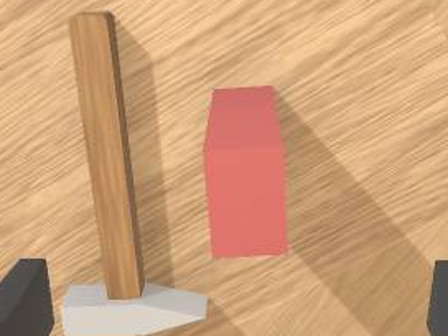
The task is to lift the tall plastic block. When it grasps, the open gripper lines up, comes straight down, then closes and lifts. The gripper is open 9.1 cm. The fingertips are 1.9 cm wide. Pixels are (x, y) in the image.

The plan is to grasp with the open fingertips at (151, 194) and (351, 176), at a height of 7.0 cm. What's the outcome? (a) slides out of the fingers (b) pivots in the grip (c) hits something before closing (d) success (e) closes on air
d
